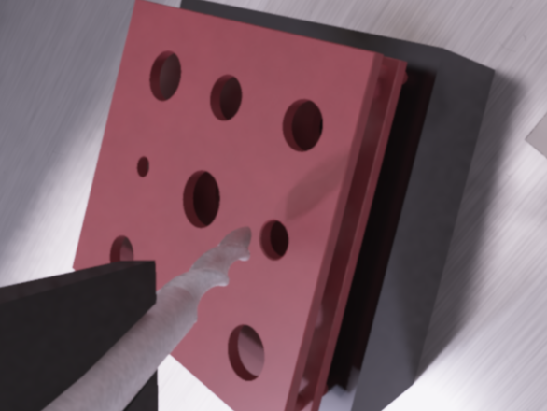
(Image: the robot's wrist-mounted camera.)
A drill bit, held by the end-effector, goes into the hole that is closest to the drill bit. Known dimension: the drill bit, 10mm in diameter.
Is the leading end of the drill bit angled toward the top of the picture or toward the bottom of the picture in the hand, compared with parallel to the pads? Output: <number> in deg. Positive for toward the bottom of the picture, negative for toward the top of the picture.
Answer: 5
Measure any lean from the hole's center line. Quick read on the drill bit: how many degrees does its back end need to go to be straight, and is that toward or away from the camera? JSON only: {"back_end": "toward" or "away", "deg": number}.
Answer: {"back_end": "away", "deg": 34}
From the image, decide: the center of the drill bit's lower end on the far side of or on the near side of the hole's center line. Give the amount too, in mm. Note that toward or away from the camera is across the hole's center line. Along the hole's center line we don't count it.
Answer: far side, 4.1 mm
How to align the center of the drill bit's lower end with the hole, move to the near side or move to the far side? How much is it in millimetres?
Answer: near side, 4.1 mm
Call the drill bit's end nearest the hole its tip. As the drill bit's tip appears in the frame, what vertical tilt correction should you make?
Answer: Tip tilted down
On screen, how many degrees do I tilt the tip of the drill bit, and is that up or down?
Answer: 10°, down
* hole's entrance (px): x=273, y=239
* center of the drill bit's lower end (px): x=243, y=241
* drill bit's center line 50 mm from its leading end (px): x=192, y=291
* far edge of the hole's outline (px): x=260, y=242
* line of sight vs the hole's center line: 44°
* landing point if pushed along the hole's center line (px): x=264, y=237
